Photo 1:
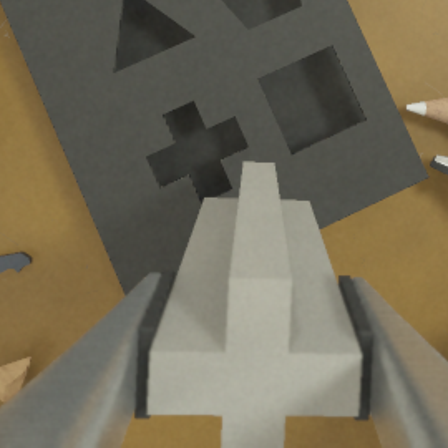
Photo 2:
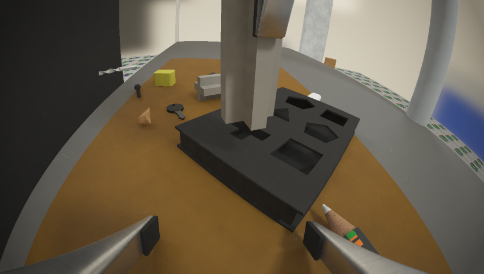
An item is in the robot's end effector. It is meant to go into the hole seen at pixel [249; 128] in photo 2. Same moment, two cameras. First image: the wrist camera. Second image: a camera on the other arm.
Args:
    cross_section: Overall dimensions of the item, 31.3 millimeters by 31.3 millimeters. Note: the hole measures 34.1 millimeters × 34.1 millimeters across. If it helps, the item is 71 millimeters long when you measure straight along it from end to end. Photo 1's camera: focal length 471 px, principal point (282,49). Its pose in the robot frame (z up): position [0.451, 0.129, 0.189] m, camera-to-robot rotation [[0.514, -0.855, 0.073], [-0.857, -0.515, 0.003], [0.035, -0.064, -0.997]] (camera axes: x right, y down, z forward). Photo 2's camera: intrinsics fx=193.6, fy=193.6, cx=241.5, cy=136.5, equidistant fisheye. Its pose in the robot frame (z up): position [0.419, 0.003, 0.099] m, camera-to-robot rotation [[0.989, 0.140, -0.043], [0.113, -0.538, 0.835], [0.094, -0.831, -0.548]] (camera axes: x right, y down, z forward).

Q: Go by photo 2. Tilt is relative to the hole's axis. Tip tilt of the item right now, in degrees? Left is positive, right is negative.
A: -2.9°

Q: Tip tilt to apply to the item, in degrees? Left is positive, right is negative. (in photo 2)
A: +2.9°
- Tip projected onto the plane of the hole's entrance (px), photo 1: (257,194)
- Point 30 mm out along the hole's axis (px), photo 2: (254,93)
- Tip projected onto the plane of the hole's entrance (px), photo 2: (243,147)

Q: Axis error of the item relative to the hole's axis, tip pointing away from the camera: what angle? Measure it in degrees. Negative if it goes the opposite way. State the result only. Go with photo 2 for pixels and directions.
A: +2.8

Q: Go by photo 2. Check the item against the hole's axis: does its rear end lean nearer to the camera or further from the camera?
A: Nearer
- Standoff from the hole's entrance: 24 mm

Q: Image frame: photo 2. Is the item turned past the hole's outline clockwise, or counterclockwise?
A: clockwise

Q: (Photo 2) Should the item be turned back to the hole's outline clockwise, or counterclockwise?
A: counterclockwise
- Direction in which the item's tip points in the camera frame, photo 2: [-0.04, 0.81, 0.59]
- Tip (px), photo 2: (247,115)

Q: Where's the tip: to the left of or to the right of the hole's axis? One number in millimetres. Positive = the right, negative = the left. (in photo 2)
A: -2

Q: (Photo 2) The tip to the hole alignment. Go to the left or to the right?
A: Right
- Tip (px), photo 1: (256,214)

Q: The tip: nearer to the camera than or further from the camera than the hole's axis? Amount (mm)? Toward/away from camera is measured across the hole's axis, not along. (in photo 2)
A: 26 mm nearer

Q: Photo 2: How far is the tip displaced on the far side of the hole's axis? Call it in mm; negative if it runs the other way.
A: -26
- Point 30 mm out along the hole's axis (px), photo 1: (182,167)
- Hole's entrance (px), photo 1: (197,152)
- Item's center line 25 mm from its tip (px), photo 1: (256,250)
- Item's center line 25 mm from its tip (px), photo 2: (249,77)

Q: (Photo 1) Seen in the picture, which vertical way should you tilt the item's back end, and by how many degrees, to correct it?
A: Up, 3.9°

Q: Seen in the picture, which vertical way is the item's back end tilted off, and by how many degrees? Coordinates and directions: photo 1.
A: Down, 3.9°
